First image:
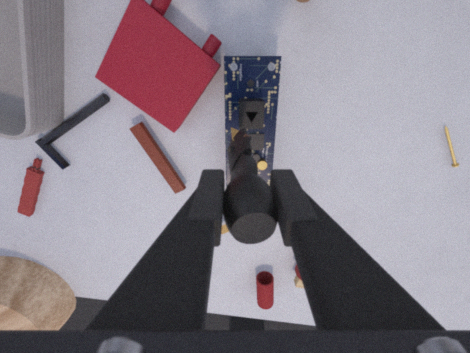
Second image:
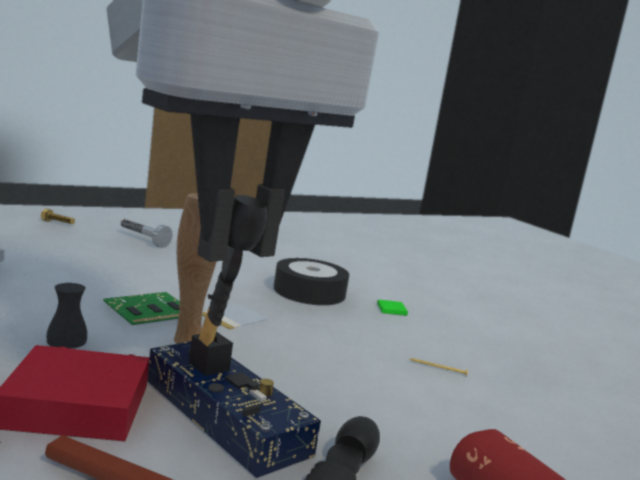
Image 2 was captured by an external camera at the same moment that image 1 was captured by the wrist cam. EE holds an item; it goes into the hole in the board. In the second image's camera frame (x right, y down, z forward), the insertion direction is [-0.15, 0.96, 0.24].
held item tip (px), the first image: (234, 132)
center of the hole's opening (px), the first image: (251, 115)
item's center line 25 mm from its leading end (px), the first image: (239, 155)
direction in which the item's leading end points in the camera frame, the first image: [-0.08, -0.58, 0.81]
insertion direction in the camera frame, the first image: [0.00, -0.43, 0.90]
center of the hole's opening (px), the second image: (212, 339)
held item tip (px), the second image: (206, 341)
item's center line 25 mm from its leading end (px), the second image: (221, 293)
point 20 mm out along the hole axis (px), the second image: (217, 299)
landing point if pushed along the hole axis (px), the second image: (205, 349)
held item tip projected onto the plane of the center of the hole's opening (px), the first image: (234, 130)
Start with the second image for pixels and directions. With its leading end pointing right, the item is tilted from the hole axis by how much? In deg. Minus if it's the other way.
-9.6
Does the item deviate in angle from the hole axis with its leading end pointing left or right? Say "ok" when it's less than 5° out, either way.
left
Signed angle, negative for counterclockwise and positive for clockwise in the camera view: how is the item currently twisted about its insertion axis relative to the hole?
25.5°
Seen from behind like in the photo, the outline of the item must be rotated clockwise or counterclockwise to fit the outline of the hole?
counterclockwise
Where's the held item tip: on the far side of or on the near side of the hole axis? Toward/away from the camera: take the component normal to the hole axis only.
near side
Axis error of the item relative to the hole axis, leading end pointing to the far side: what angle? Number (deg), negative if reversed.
5.4
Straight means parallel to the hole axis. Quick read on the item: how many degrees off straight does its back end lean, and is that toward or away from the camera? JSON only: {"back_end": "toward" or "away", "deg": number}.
{"back_end": "toward", "deg": 5.4}
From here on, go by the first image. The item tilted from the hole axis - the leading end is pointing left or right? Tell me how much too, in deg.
4.7° left
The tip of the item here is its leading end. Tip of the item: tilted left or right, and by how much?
Left by 4.7°
